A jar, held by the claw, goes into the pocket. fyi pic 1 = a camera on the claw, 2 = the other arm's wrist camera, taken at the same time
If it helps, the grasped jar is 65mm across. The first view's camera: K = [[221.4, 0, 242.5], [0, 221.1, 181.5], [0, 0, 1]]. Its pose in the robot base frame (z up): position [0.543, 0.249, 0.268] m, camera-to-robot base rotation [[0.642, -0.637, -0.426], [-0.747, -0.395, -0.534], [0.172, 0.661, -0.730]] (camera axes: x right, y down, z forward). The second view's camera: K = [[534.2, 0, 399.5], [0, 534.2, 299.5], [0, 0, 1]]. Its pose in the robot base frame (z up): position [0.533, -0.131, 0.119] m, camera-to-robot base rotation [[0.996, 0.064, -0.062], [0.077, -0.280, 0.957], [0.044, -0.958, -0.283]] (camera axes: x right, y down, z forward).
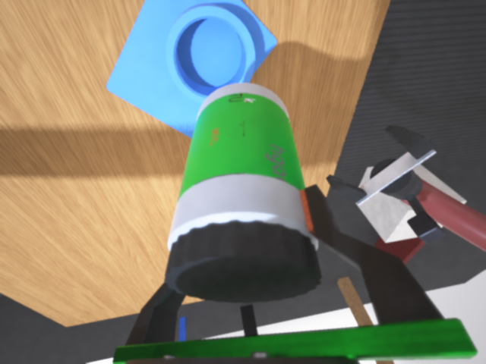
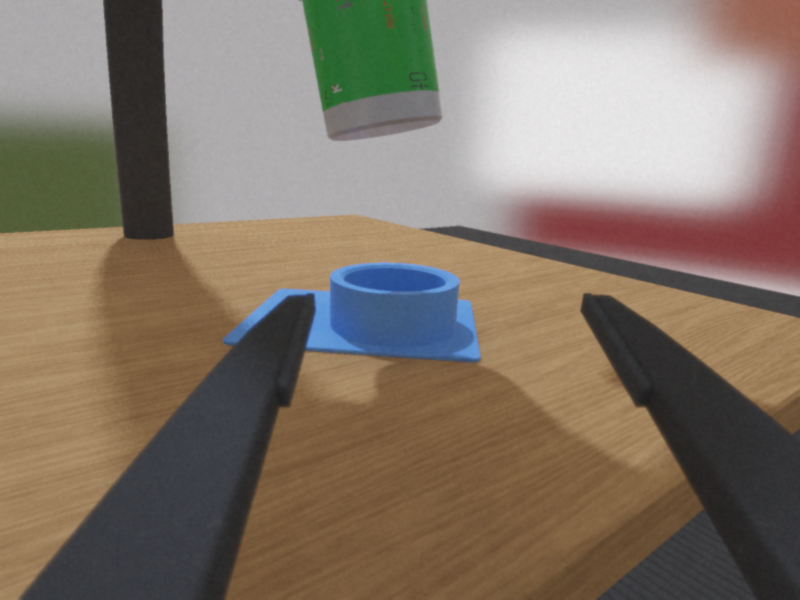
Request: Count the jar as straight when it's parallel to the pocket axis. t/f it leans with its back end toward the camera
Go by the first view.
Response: false
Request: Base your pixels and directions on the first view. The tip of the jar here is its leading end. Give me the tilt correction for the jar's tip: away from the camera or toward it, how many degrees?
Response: Away from the camera, 5°
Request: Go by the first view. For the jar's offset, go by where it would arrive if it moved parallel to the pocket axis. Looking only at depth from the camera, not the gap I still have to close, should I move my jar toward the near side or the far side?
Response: Toward the near side.
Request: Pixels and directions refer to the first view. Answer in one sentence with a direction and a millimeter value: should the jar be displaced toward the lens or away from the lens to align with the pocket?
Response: It should be displaced 23.8 mm toward the lens.
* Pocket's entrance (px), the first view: (212, 62)
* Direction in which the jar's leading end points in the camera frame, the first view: [0.00, -0.76, 0.65]
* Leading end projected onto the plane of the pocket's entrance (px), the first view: (227, 84)
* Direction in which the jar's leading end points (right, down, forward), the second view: [0.16, 0.96, 0.22]
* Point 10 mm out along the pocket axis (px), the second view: (395, 261)
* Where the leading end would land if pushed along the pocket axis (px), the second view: (380, 285)
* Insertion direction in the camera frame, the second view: [-0.04, 0.96, 0.28]
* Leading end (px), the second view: (385, 131)
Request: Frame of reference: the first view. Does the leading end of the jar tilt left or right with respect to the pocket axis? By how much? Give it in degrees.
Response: Right, 11 deg
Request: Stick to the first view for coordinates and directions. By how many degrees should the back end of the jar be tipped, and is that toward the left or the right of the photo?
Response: 11°, toward the right.
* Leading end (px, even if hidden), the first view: (243, 125)
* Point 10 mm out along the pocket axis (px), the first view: (213, 64)
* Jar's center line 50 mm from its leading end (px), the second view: (370, 35)
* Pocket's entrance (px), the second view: (395, 276)
